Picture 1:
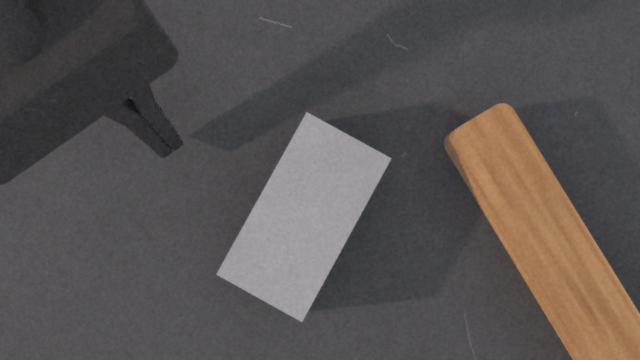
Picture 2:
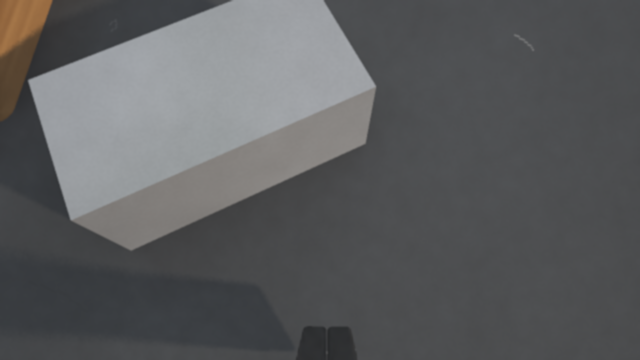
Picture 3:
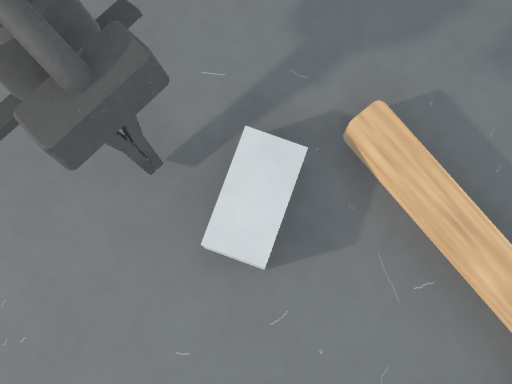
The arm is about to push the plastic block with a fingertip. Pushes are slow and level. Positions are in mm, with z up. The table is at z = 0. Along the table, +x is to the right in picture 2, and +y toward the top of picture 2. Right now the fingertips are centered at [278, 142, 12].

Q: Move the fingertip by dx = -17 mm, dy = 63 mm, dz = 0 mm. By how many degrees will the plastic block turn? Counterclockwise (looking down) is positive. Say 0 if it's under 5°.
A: 27
